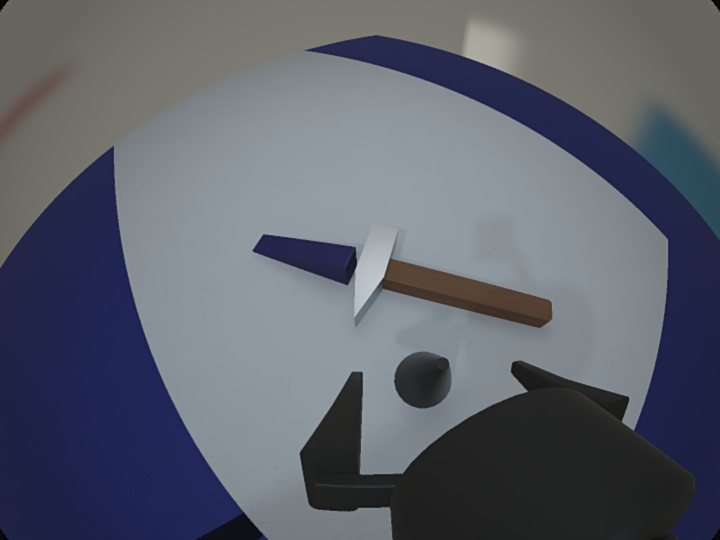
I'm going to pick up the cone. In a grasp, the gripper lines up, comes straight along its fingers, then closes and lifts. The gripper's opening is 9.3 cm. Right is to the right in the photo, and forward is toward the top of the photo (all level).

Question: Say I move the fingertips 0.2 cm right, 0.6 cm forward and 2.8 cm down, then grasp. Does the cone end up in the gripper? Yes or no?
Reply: Yes

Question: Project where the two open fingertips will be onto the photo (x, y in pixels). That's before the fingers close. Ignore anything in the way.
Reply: (367, 374) and (495, 366)
